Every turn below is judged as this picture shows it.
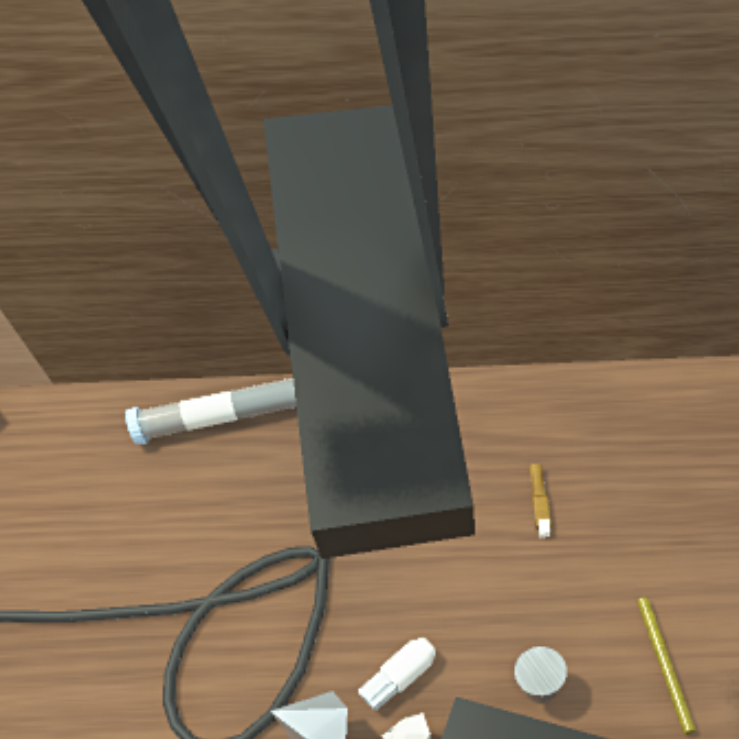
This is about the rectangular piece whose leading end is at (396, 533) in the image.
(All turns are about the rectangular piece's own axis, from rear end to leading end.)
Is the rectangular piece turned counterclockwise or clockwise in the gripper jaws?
Clockwise
